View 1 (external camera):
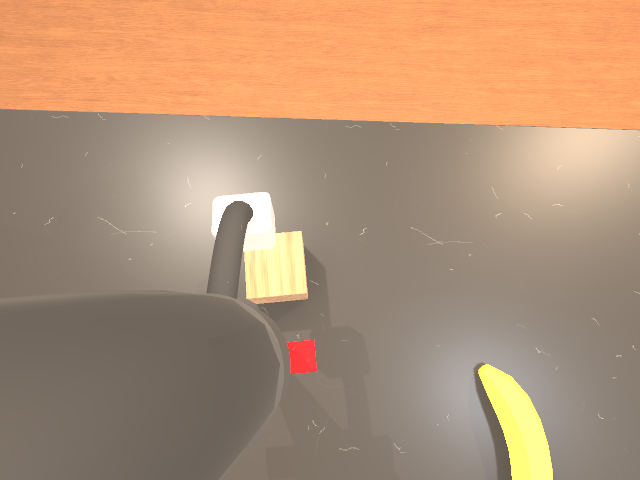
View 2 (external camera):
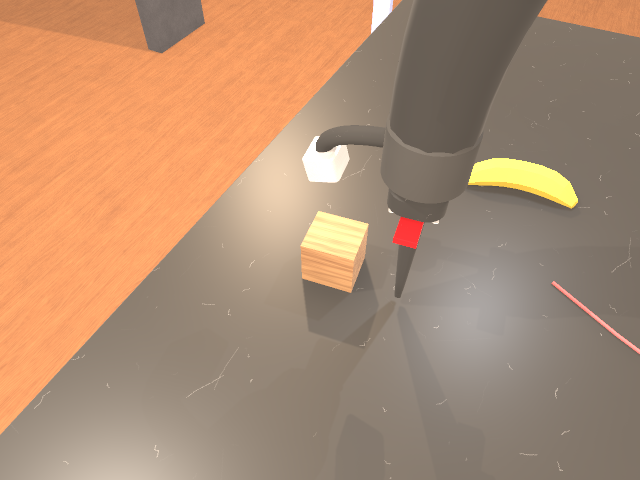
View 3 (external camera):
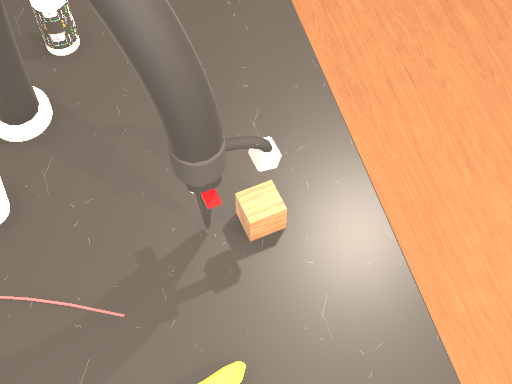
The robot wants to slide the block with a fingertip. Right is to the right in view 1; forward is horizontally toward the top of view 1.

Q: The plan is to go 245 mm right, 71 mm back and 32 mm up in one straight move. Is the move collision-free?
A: Yes
